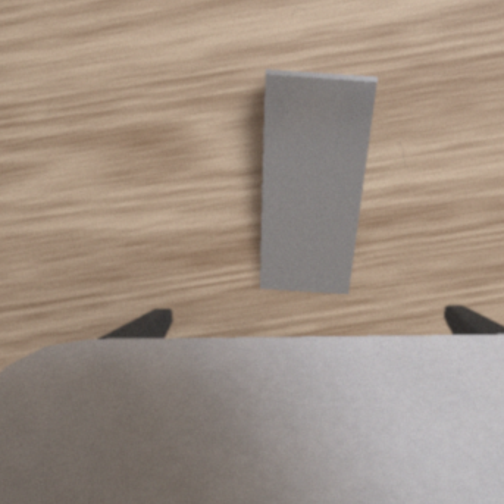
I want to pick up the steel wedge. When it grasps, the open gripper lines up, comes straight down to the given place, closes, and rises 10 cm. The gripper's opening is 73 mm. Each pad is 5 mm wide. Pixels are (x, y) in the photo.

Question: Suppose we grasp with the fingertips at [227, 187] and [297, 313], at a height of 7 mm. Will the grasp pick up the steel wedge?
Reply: No.
